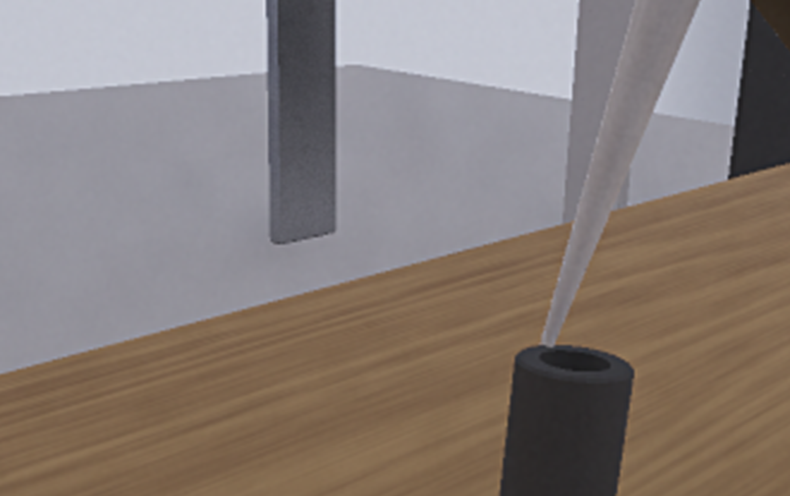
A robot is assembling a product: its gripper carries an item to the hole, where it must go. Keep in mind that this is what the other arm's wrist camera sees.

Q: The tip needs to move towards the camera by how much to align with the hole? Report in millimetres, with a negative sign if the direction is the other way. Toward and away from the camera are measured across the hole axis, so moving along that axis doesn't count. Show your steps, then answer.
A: Tip at (546, 345), hole at (574, 360)
Gap along the axis ≈ 2.2 mm
Pushed straight in, it lands at (544, 365)
Its miss has a component of 8.6 px towards the camera
Scale that way ≈ 2.53 px/mm
Offset = 8.6 / 2.53 = 3.4 mm
So: -3.4
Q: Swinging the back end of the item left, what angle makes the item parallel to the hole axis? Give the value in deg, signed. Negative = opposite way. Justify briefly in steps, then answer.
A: Tip at (546, 345)
30 mm back along its center line: (641, 73)
If it were straight, that would be at (581, 55)
The difference has a component of 62.7 px right
At about 9.85 px/mm, that's 62.7 / 9.85 = 6.4 mm
Its back end leans asin(6.4 / 30) = 12° that way, so its tip points left
So: +12
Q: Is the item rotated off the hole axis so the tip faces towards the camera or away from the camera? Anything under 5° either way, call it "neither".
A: Towards
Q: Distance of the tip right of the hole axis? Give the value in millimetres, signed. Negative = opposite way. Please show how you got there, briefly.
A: Tip at (546, 345), hole at (574, 360)
Gap along the axis ≈ 2.2 mm
Pushed straight in, it lands at (544, 365)
Its miss has a component of 29.9 px left
Scale that way ≈ 9.22 px/mm
Offset = 29.9 / 9.22 = 3.2 mm
So: -3.2
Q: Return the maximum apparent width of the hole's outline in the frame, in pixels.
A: 73
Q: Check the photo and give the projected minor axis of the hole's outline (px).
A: 20
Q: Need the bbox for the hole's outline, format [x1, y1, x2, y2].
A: [538, 350, 610, 371]
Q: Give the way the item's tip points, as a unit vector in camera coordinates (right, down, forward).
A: [-0.33, 0.94, 0.11]
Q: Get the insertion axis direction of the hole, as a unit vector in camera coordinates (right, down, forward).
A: [-0.10, 0.94, 0.31]
